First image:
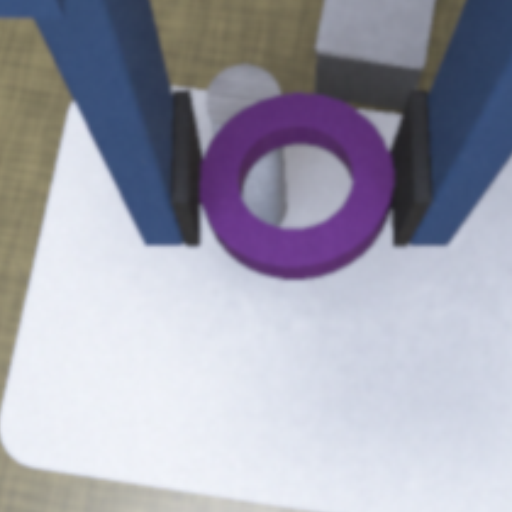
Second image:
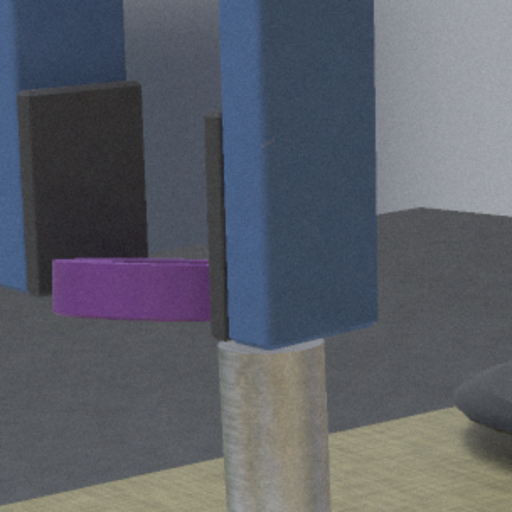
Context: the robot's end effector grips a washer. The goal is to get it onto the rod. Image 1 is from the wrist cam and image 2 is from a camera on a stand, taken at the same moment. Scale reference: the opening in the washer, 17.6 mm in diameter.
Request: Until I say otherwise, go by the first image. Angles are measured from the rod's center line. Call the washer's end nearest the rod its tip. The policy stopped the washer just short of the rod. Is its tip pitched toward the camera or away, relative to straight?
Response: Its tip is pitched toward the camera.
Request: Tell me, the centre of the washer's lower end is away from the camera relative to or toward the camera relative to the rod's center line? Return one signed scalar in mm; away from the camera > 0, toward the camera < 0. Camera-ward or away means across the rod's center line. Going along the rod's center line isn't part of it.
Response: -20.8
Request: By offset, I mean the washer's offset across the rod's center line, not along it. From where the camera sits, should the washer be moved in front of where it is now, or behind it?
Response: behind
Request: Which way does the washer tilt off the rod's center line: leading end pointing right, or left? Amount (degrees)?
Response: Right, 2.9 degrees
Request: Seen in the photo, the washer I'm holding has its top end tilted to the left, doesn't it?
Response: Yes
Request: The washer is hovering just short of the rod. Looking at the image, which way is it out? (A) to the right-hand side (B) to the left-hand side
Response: A
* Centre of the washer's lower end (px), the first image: (297, 193)
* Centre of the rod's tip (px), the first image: (243, 99)
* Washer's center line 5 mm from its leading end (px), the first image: (295, 178)
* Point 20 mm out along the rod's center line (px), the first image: (235, 43)
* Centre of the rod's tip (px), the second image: (271, 342)
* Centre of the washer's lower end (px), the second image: (189, 314)
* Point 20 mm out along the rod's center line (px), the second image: (263, 180)
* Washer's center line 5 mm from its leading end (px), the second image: (189, 269)
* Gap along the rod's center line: 7.9 mm
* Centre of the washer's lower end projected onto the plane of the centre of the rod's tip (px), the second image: (193, 383)
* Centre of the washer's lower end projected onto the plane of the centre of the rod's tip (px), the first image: (298, 208)
